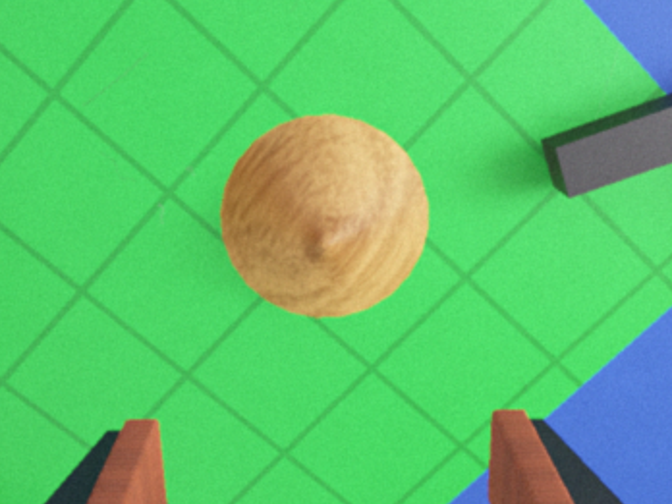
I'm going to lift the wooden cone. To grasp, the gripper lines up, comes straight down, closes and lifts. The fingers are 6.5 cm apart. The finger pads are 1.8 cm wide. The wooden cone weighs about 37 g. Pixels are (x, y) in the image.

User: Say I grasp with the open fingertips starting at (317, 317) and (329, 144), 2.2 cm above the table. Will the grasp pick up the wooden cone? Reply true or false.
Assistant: false
